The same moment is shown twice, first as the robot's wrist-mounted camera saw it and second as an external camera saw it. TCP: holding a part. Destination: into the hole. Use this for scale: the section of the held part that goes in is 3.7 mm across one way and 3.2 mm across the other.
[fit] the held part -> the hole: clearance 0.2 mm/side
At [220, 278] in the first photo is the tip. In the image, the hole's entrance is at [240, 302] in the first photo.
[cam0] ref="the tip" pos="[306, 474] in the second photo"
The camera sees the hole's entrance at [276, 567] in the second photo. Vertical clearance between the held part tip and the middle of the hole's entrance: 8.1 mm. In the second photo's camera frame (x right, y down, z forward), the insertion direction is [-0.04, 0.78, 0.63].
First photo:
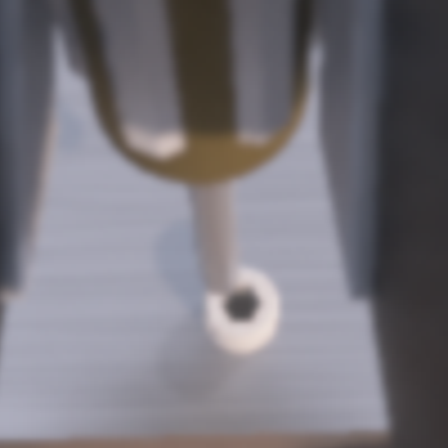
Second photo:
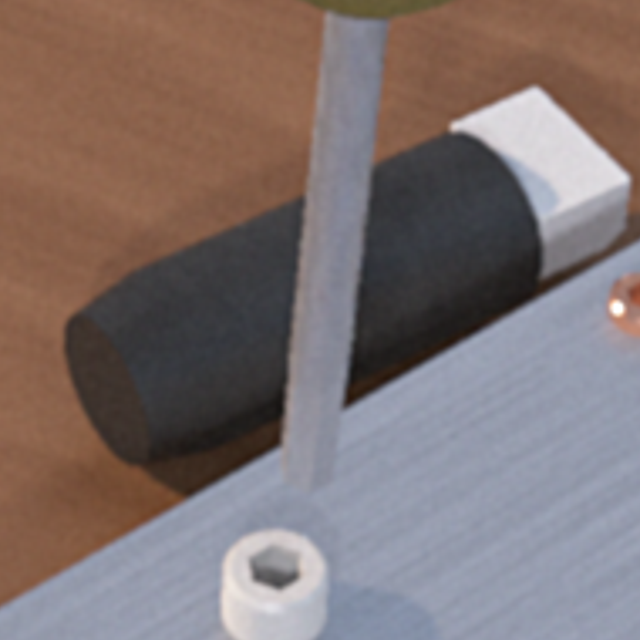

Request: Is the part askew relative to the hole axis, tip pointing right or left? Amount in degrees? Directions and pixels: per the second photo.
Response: left, 2°

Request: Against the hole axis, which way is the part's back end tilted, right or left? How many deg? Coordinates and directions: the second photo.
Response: right, 2°

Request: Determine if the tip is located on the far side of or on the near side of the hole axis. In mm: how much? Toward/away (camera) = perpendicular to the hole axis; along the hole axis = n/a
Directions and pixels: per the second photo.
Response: far side, 1.1 mm

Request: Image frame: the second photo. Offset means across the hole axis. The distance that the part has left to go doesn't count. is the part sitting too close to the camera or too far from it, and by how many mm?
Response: too far from the camera, 1.1 mm

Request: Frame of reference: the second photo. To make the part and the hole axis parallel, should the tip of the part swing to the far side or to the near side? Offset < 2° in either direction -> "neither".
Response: neither

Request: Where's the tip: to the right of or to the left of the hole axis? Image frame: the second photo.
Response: right

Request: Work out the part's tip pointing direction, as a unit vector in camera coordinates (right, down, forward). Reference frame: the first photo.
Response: [0.04, 0.48, 0.88]

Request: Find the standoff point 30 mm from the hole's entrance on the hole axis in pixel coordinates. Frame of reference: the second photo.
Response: [292, 247]

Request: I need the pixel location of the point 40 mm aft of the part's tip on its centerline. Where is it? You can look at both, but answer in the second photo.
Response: [357, 16]

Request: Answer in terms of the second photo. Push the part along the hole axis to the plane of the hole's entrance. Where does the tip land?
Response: [302, 555]

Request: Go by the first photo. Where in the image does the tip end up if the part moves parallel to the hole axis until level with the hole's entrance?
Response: [219, 301]
